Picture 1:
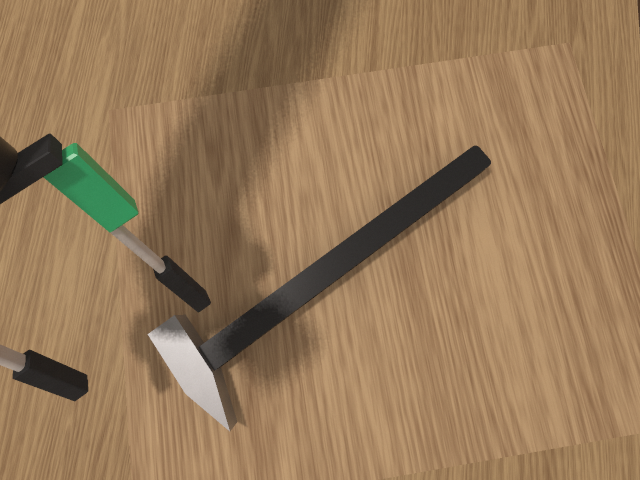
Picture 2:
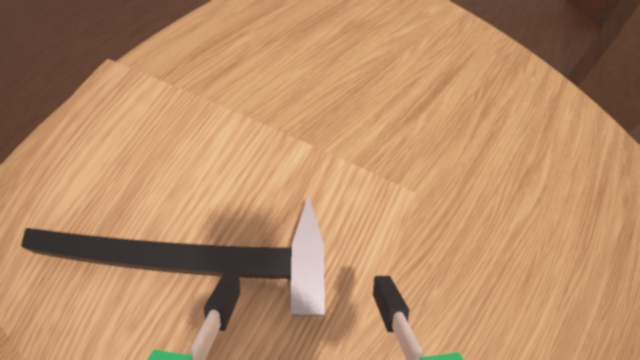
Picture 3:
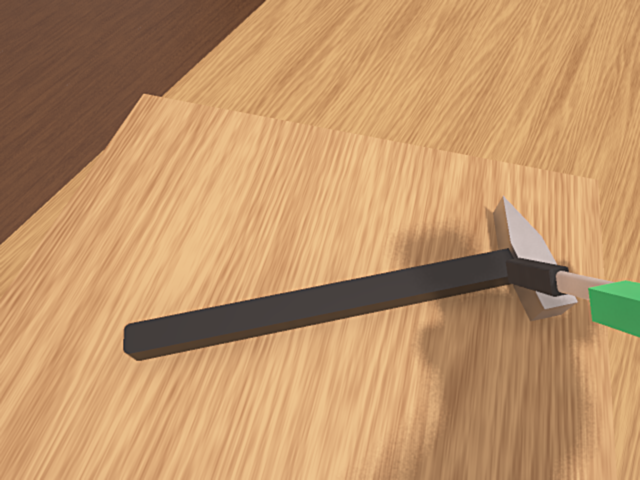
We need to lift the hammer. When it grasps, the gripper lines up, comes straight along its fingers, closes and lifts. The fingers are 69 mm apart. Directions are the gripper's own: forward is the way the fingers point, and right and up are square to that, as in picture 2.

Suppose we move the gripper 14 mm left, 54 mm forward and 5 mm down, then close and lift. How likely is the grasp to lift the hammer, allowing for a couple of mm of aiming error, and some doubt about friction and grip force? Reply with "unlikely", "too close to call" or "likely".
unlikely

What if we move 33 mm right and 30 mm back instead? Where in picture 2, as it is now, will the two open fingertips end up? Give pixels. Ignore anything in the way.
(302, 316) and (452, 309)

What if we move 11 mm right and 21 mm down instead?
(261, 319) and (388, 319)

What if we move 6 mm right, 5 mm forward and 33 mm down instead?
(255, 331) and (376, 331)

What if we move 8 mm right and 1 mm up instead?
(255, 283) and (388, 283)

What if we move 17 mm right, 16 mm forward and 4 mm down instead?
(276, 280) and (396, 279)

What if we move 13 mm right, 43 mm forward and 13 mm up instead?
(272, 236) and (381, 237)
